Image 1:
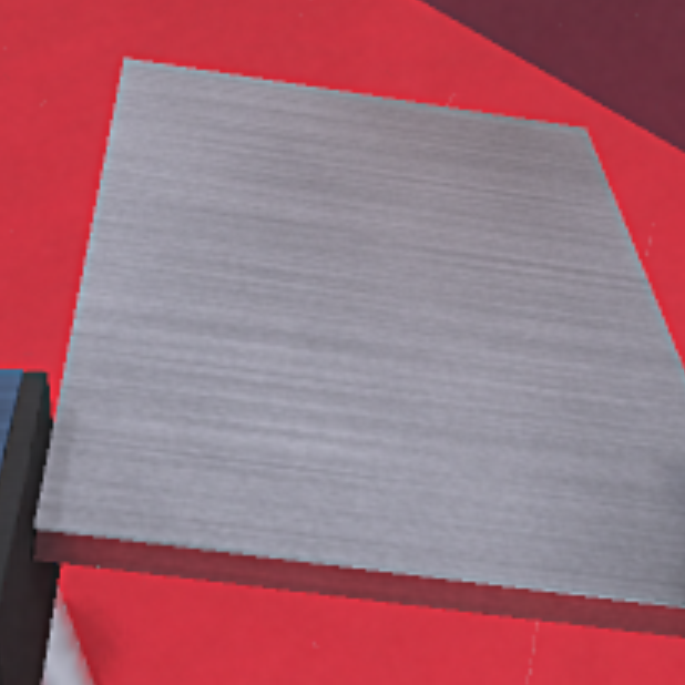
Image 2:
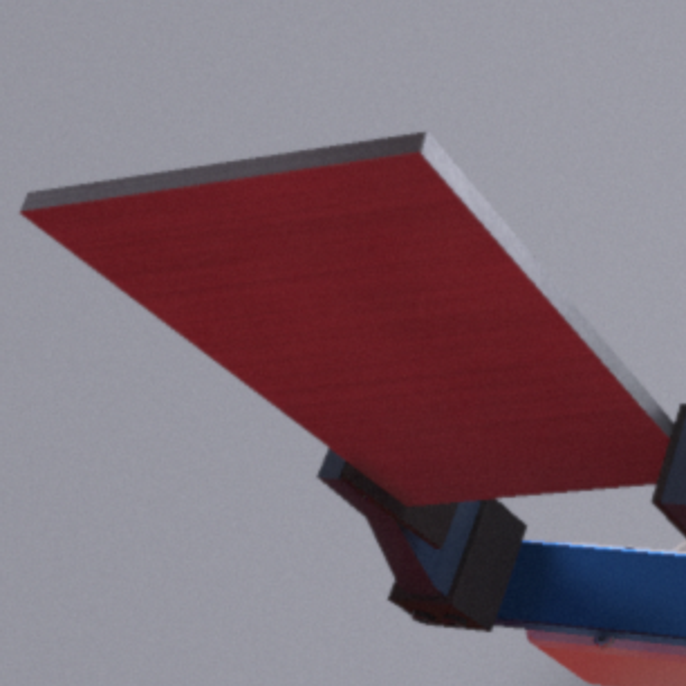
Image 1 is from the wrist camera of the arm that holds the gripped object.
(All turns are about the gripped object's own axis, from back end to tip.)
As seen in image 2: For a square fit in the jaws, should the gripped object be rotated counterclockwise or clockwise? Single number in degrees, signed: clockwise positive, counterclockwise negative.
9

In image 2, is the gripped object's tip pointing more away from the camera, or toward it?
toward

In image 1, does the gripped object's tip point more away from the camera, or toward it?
away

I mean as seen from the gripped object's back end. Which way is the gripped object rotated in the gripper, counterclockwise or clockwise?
clockwise
